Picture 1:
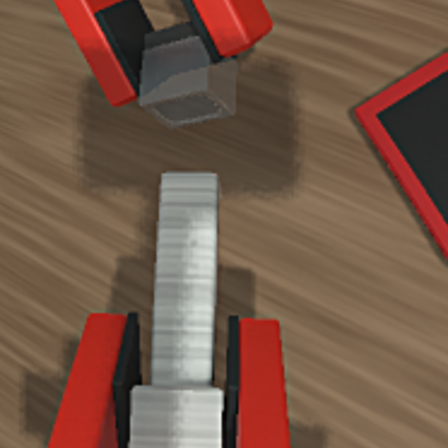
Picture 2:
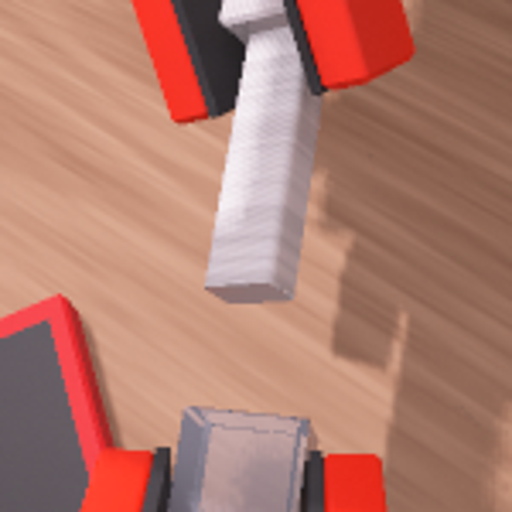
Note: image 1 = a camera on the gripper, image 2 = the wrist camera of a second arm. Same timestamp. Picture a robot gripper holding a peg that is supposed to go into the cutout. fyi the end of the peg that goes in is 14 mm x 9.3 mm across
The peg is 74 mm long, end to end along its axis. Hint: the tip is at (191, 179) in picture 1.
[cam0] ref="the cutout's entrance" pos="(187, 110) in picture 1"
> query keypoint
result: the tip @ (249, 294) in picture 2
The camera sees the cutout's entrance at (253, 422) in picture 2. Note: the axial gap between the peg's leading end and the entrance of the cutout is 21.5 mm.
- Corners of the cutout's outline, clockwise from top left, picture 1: (151, 107), (203, 95), (222, 113), (172, 124)
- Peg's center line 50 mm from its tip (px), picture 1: (182, 384)
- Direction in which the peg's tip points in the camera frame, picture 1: [0.03, -0.97, 0.25]
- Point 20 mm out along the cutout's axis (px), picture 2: (270, 308)
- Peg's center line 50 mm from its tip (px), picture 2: (288, 47)
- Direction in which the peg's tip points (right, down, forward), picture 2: [-0.13, 0.97, -0.22]
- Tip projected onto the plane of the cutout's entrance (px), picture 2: (230, 416)
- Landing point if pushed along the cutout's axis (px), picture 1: (195, 103)

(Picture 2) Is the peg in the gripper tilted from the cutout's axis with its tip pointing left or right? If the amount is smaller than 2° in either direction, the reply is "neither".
neither

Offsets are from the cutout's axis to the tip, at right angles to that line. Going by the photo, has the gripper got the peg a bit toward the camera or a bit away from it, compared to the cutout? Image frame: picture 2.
A bit toward the camera, 2 mm.

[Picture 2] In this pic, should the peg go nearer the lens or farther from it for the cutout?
Farther

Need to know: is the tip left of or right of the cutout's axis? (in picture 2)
Left

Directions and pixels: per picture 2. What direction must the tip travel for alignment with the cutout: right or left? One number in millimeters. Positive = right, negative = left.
4

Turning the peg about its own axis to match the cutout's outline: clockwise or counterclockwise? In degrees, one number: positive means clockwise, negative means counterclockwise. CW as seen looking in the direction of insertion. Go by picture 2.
-24

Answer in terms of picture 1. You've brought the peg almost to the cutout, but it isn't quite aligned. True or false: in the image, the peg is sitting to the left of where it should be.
False

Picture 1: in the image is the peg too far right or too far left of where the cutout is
too far right
